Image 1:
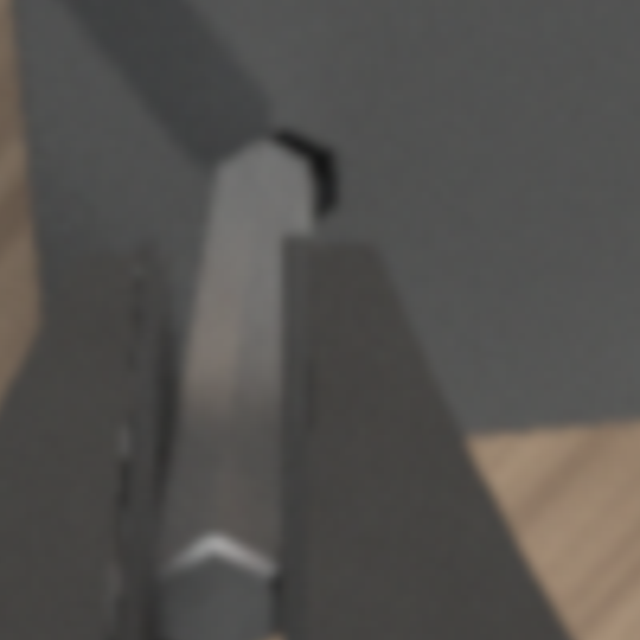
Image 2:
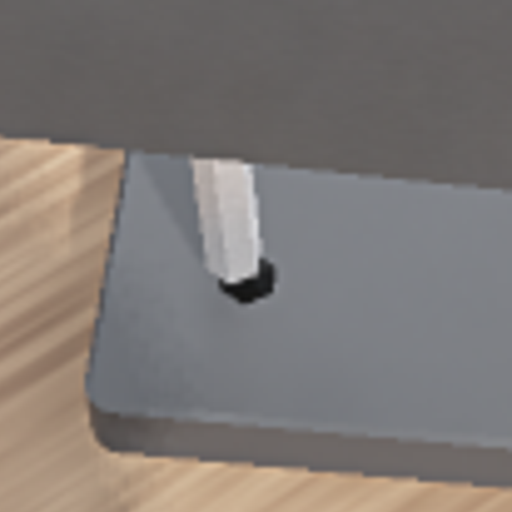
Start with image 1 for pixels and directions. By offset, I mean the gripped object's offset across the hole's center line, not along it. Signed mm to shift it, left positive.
-1 mm

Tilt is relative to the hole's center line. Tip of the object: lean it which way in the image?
Left

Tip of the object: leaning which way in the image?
Right
